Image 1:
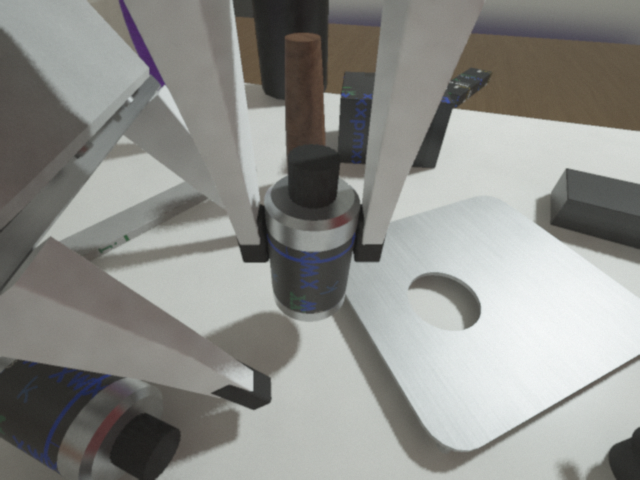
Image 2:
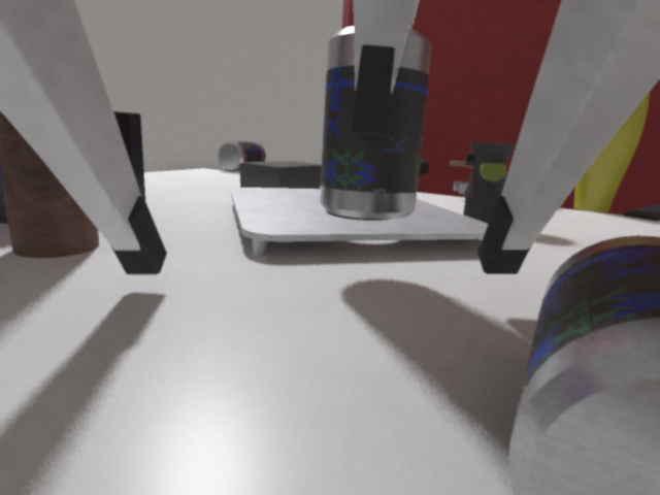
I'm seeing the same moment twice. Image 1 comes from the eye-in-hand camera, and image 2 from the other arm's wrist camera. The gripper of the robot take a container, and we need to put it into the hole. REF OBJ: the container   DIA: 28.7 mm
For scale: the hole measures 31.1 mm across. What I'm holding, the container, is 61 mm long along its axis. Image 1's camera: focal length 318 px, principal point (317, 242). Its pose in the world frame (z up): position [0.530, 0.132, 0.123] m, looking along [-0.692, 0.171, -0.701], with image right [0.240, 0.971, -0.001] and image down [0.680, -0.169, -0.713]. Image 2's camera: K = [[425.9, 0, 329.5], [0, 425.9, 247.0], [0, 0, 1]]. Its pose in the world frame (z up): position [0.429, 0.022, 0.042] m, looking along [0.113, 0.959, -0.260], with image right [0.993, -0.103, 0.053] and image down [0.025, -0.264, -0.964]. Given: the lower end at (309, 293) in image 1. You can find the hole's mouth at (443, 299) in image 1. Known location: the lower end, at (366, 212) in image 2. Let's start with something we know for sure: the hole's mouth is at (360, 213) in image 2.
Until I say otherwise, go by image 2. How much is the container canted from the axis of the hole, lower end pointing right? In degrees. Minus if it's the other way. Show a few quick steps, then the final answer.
Lower end at (366, 212)
20 mm back along its center line: (371, 144)
If it were straight, that would be at (371, 144)
The difference has a component of 0.1 px right
At about 3.44 px/mm, that's 0.1 / 3.44 = 0.0 mm
Its upper end leans asin(0.0 / 20) = 0° that way
So: 0
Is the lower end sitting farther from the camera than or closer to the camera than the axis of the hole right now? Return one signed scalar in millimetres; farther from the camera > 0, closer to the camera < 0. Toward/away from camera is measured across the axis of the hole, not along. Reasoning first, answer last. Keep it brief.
Image 2: lower end at (366, 212), hole at (360, 213)
Image 1: lower end at (309, 293), hole at (443, 299)
Let g be the gap along the axis, d the offset away from image 2's camera, and s the offset to the right in image 2
s ≈ 2.0 mm
In image 2 it looks 0.4 mm out along the axis: 0.98 g + 0.18 d = 0.4
In image 1 it looks -45.8 mm across the axis (right is positive): 0.8 d + 0.6 s = -45.8
Solving: g = 11.2 mm, d = -58.8 mm
So: -58.8
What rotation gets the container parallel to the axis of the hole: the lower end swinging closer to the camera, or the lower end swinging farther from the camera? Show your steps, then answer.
If it were straight, the container would be seen about 80° from end-on
It's seen about 82° from end-on
Its upper end leans 82 - 80 = 2° farther from the camera, so its lower end points closer to the camera
So: Farther
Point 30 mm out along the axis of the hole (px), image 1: (466, 251)
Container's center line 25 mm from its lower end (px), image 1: (310, 249)
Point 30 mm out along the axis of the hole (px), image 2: (366, 143)
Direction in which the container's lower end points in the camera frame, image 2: [-0.06, 0.97, 0.22]
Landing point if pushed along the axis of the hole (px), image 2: (363, 247)
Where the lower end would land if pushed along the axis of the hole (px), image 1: (309, 308)
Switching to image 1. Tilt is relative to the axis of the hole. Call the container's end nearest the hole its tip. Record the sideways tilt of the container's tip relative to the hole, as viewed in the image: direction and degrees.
Left, 2°
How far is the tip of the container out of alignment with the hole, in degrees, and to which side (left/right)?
2 degrees, left
